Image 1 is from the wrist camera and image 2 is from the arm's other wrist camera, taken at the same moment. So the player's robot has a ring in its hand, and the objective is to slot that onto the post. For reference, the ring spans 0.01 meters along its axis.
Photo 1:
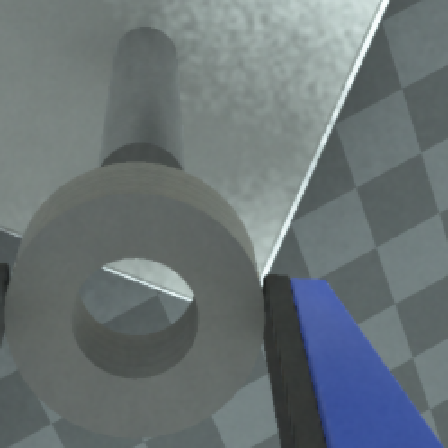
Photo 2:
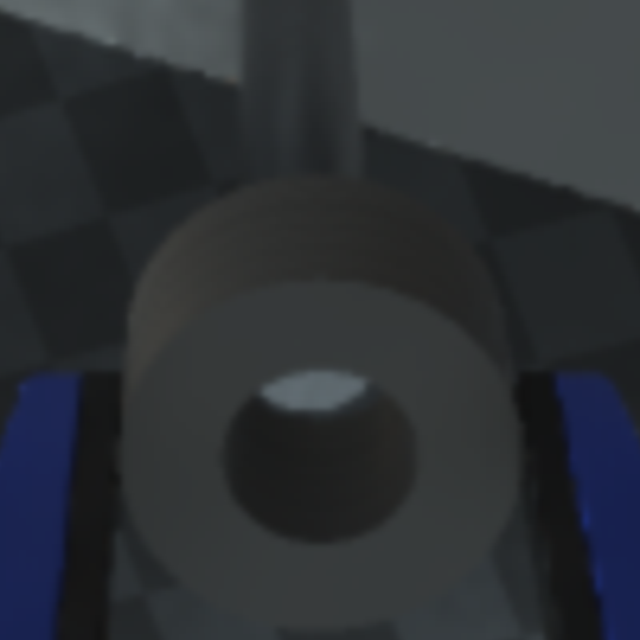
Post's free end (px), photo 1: (140, 187)
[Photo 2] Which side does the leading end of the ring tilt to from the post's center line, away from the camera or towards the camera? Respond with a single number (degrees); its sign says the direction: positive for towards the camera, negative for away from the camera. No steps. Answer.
0
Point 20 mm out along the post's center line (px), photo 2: (319, 582)
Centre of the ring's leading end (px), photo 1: (136, 279)
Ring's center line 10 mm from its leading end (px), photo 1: (135, 318)
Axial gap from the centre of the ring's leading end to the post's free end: 8 mm
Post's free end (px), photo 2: (310, 350)
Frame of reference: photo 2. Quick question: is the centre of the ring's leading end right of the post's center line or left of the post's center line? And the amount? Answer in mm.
0 mm
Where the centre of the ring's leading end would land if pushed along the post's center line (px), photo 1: (137, 252)
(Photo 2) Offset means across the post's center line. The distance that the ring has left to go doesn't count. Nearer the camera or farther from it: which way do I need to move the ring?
Farther from it.
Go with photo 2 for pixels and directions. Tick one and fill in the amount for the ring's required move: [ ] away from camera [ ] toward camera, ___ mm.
Away from camera, 6 mm
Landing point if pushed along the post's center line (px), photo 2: (311, 258)
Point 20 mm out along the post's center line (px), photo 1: (138, 253)
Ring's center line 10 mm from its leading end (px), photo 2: (320, 455)
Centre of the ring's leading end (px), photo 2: (315, 340)
